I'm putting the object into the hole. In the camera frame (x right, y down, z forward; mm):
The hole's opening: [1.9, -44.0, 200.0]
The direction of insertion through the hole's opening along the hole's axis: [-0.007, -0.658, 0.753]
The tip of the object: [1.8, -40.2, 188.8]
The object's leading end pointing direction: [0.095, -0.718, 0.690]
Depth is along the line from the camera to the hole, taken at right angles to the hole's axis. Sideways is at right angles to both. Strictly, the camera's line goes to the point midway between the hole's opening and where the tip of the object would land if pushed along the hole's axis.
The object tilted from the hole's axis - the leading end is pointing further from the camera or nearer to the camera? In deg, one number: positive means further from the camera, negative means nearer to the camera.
-5
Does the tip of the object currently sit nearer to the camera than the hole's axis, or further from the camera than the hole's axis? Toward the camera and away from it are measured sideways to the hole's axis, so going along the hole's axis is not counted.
Nearer
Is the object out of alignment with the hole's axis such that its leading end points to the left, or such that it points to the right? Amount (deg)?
6° right
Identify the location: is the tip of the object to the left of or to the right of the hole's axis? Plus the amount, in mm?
0.0 mm
